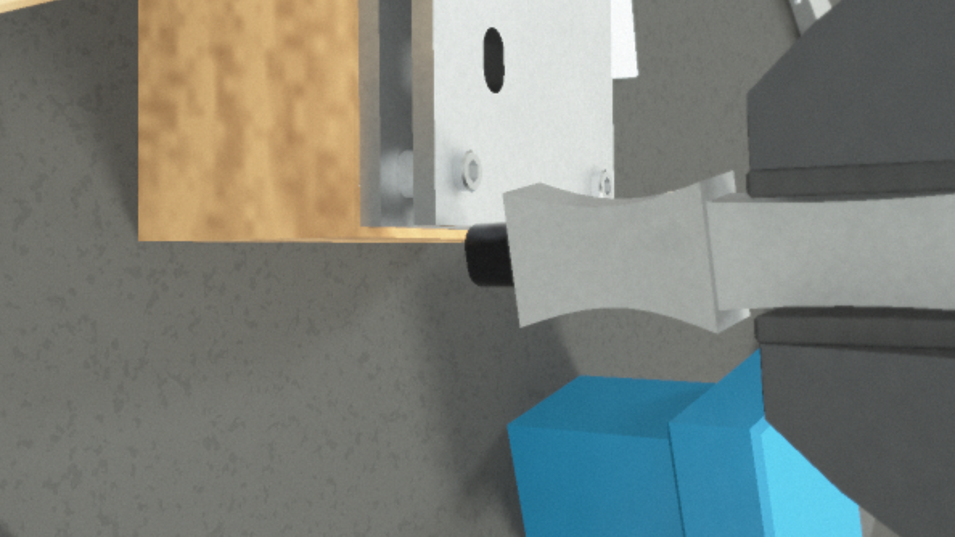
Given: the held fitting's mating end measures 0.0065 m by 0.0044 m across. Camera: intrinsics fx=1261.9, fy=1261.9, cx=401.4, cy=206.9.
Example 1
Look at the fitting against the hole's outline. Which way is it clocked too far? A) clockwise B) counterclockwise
B

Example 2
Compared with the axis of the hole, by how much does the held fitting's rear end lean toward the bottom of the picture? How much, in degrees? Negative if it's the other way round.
-1.1

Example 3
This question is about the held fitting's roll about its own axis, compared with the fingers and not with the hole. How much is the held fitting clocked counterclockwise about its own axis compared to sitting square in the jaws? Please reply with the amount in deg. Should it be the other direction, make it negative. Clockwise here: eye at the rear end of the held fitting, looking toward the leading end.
6.4

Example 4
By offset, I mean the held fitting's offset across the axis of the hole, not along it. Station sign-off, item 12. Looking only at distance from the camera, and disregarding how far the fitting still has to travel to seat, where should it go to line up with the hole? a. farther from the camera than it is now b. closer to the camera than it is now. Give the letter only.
a

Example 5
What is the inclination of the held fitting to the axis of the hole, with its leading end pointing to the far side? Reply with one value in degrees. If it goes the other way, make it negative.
9.5

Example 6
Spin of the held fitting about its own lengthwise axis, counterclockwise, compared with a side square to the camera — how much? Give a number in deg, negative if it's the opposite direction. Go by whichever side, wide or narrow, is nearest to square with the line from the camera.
11.0

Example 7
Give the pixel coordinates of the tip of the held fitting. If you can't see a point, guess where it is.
[478, 254]

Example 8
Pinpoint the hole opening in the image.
[493, 60]

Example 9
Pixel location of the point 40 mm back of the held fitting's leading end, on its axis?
[877, 248]

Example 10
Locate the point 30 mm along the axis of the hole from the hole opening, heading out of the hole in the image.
[777, 31]

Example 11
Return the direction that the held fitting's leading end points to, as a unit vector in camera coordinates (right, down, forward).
[-0.76, 0.04, 0.65]

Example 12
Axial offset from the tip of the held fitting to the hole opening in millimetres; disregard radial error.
2 mm

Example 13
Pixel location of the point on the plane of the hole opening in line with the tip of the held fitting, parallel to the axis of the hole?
[464, 255]

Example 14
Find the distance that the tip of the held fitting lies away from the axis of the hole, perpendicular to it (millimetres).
22 mm
